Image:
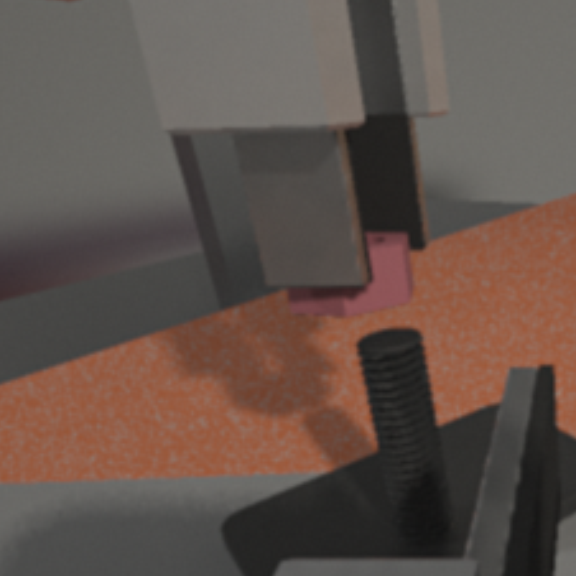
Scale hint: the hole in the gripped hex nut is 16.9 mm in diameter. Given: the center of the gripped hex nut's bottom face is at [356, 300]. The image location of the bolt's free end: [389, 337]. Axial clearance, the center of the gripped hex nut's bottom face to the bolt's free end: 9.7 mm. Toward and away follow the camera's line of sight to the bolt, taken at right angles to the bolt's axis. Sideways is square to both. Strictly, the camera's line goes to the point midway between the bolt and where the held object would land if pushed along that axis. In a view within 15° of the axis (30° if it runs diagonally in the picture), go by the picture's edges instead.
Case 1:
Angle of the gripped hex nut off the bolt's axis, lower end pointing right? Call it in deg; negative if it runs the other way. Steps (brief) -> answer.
Lower end at [356, 300]
10 mm back along its center line: [349, 258]
If it were straight, that would be at [348, 258]
The difference has a component of 1.3 px right
At about 4.61 px/mm, that's 1.3 / 4.61 = 0.3 mm
Its top leans asin(0.3 / 10) = 2° that way, so its lower end points left
Answer: -2

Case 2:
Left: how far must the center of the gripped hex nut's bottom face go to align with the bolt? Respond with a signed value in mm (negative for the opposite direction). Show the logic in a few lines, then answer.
Lower end at [356, 300], bolt at [389, 337]
Gap along the axis ≈ 9.7 mm
Pushed straight on, it lands at [364, 338]
Its miss has a component of 24.3 px left
Scale that way ≈ 4.38 px/mm
Offset = 24.3 / 4.38 = 5.5 mm
Answer: -5.5
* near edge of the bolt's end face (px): [391, 347]
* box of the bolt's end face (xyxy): [357, 327, 419, 349]
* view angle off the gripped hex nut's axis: 76°
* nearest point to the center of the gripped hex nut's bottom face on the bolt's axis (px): [381, 299]
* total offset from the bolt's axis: 6.3 mm
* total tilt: 2°
